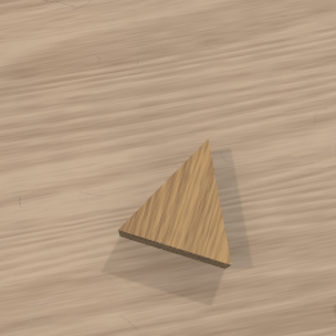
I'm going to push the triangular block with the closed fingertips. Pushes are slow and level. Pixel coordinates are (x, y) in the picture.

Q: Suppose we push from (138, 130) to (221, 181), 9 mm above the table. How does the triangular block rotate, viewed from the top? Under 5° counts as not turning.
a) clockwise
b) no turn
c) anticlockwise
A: a
